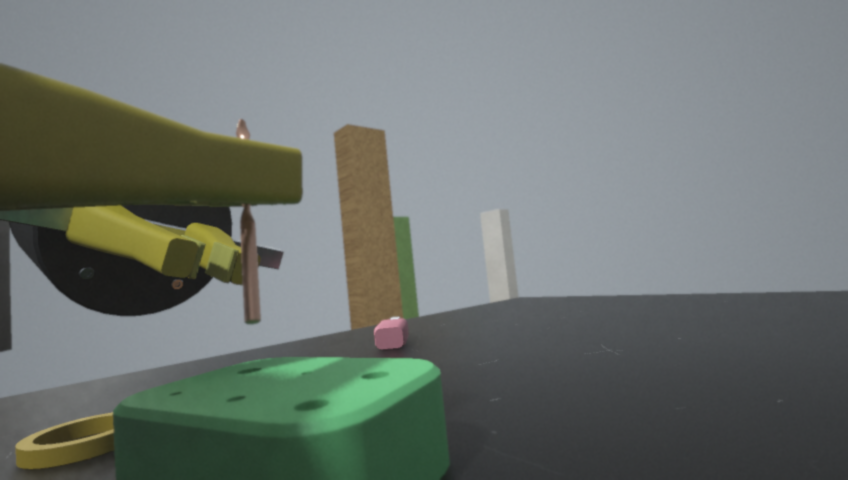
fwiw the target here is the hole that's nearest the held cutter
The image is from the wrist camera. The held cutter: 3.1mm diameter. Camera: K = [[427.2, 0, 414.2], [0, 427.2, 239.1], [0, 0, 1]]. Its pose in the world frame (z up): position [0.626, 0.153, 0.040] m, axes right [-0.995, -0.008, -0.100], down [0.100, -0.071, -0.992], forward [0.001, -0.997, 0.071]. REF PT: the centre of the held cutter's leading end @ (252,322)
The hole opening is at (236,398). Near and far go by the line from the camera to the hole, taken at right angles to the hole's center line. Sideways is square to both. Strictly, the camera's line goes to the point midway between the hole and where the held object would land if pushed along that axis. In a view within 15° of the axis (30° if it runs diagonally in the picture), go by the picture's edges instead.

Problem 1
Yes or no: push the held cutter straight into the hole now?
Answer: No. Tilt the held cutter's back end 18 deg nearer to the camera, pivoting on its leading end. Move the held cutter 3.9 mm to the left and 2.6 mm nearer to the camera. Then guide it straight in.

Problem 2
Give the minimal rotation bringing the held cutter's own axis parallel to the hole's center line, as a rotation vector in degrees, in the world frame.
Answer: [-17, -6, 0]

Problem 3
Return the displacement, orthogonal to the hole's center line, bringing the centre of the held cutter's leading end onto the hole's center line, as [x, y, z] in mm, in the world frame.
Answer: [2.6, 3.9, 0.0]

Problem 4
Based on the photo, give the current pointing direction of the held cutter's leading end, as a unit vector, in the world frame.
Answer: [-0.09, 0.29, -0.95]

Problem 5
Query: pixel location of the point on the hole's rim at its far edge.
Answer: (236,396)

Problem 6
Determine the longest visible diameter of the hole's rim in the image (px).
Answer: 20 px

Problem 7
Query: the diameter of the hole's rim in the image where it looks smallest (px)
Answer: 4 px

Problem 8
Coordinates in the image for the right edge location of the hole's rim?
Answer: (245,396)

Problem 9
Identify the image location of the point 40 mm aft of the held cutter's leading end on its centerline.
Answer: (244,151)

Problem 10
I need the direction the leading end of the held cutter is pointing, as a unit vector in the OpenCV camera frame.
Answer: [0.19, 0.91, -0.36]

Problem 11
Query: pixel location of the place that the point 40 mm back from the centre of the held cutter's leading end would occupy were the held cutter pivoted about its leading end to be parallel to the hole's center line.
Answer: (238,123)

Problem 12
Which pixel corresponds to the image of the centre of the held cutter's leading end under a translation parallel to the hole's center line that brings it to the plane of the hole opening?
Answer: (257,391)
